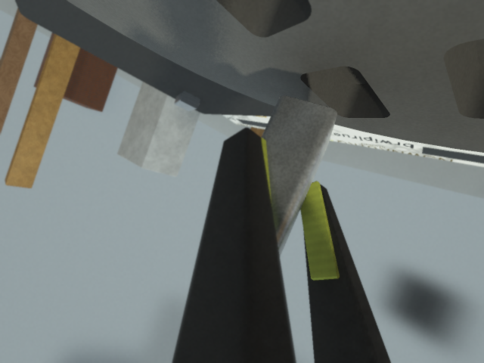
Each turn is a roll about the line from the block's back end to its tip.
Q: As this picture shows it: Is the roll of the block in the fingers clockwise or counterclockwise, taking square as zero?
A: clockwise
